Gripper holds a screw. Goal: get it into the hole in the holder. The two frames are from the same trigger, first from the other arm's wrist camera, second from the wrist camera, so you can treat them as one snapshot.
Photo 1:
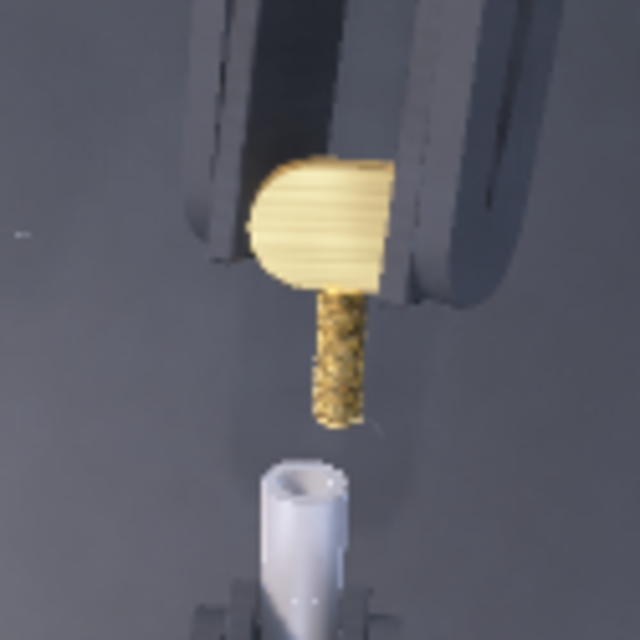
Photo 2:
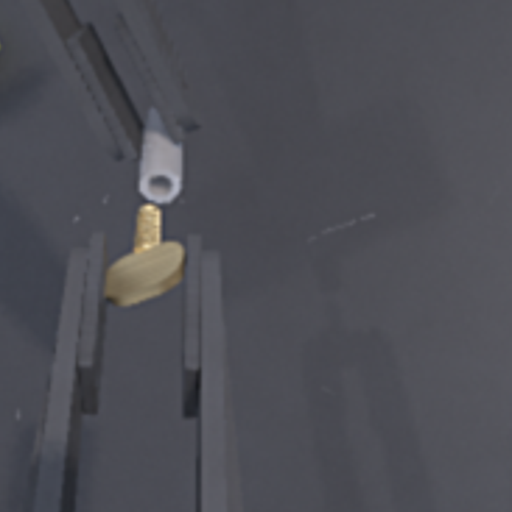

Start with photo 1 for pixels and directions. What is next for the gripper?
Move the screw 3 mm left and 1 mm towards the camera. Then push it straight in.
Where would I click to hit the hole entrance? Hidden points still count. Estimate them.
x=304, y=482
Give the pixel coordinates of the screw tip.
x=337, y=416
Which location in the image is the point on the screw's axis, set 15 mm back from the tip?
x=344, y=250
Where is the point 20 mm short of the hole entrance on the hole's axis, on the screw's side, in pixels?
x=312, y=262
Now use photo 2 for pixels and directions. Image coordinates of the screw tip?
x=149, y=214
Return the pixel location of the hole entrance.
x=160, y=186
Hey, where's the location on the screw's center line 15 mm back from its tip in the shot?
x=145, y=266
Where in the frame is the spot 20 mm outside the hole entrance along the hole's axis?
x=156, y=254
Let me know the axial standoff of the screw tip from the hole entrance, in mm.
6
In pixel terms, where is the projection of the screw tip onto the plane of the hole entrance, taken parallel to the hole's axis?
x=150, y=195
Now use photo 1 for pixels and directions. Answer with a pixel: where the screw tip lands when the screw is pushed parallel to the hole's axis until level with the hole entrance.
x=335, y=477
